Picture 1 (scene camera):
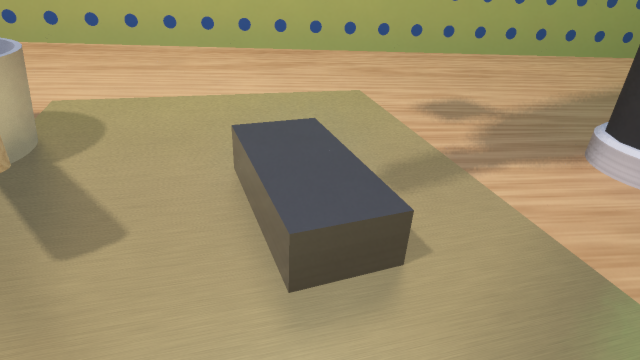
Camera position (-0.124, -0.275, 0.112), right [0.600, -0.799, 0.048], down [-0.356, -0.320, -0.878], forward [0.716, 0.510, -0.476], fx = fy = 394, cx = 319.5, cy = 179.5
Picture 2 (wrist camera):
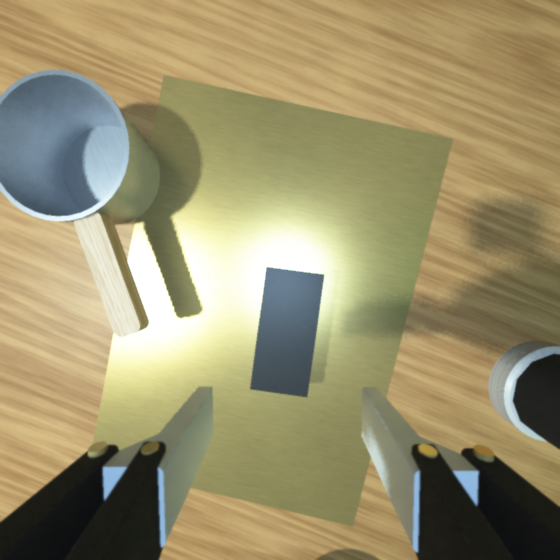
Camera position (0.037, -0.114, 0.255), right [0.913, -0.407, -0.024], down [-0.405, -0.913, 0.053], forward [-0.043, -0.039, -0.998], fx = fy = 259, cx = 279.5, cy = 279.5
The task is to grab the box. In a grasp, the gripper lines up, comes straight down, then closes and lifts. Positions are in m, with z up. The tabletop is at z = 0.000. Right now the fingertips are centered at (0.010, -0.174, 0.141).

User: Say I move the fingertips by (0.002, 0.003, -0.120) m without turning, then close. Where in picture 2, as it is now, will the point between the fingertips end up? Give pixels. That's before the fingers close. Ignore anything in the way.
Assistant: (286, 333)

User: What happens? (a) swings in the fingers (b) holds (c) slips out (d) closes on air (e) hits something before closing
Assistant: b

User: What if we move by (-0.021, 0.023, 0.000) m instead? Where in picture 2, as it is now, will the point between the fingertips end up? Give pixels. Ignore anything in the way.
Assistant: (222, 384)

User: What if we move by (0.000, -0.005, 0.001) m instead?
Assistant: (291, 423)

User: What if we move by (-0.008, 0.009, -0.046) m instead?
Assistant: (268, 363)

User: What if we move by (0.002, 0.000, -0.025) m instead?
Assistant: (289, 385)
